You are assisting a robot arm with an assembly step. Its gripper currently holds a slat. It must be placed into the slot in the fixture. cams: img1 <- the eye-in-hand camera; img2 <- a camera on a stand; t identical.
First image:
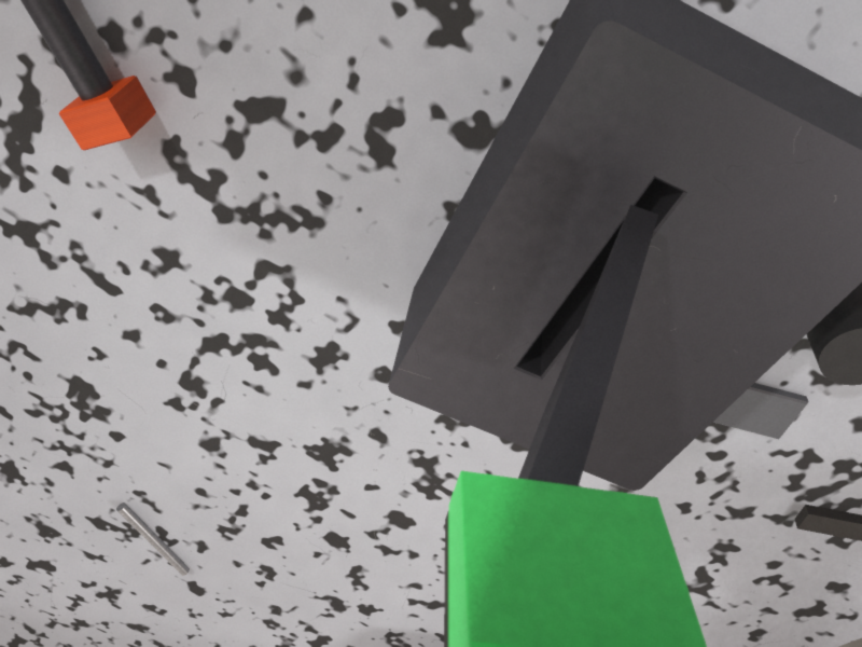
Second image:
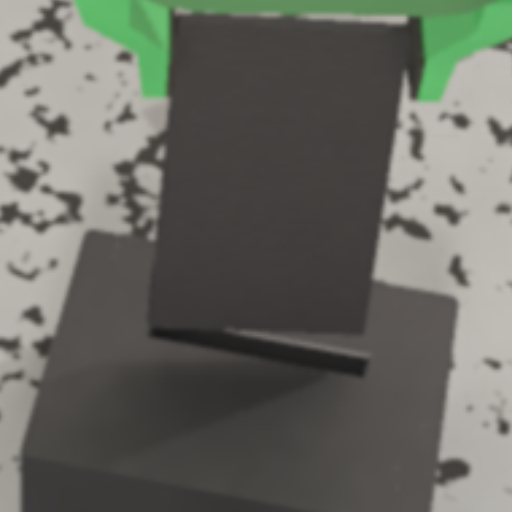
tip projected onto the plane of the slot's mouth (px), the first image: (593, 295)
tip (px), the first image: (594, 324)

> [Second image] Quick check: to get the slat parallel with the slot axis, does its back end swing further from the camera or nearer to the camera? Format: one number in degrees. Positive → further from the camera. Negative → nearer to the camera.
-14

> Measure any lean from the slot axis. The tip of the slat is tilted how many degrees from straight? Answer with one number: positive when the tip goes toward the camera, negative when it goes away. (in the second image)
+14°

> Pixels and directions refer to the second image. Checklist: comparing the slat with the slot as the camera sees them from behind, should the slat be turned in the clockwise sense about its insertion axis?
Yes

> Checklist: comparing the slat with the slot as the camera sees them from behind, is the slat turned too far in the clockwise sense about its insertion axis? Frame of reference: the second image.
No
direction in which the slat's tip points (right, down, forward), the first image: [0.35, -0.52, 0.78]

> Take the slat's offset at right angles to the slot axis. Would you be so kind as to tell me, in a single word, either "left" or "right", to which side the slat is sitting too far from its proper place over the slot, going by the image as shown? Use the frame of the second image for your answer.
left

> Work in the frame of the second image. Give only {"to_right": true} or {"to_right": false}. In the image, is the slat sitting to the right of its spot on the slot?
{"to_right": false}
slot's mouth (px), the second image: (257, 345)

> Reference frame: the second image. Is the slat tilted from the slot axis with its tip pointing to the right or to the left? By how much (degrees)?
0 degrees

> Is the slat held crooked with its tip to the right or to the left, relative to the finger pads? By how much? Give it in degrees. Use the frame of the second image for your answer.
left, 2 degrees
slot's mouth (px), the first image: (591, 289)
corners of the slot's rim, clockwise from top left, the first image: (654, 179), (683, 193), (540, 378), (516, 368)
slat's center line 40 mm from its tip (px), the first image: (550, 447)
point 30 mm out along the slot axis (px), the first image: (596, 382)

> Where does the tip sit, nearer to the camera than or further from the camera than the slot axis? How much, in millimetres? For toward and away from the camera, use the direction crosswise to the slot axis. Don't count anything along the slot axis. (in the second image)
nearer, 1 mm

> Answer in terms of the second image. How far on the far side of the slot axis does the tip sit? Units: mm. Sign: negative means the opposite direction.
-1
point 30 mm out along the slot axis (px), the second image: (266, 276)
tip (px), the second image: (255, 325)
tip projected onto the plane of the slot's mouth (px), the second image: (252, 348)
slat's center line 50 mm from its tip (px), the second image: (275, 171)

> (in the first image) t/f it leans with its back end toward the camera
true
